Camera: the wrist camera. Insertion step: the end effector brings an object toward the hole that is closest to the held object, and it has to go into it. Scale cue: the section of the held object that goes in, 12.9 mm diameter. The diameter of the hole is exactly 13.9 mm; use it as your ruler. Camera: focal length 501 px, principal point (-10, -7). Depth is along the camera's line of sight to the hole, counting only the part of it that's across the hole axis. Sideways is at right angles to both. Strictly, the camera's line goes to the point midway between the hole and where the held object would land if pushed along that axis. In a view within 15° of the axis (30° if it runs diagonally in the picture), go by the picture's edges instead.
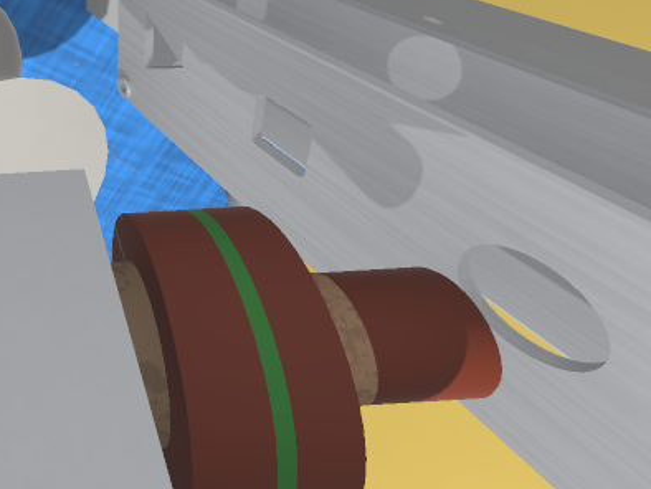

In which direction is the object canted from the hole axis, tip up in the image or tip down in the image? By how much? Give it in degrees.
19° down
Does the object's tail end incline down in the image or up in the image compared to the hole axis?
Up
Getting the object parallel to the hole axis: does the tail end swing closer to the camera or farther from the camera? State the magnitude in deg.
3° closer
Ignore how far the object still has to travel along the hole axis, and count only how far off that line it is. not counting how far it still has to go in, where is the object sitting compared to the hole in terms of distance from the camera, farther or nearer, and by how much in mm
farther, 1.1 mm
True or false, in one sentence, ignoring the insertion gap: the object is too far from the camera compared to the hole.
True, it is too far from the camera.
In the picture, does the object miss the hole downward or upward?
It misses upward in the picture.
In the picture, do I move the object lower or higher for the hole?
Move it lower in the picture.
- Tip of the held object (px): (449, 328)
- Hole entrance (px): (525, 304)
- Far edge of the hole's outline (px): (489, 326)
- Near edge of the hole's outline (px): (566, 280)
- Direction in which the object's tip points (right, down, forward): [1.00, -0.06, 0.00]
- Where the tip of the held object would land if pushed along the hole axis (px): (504, 294)
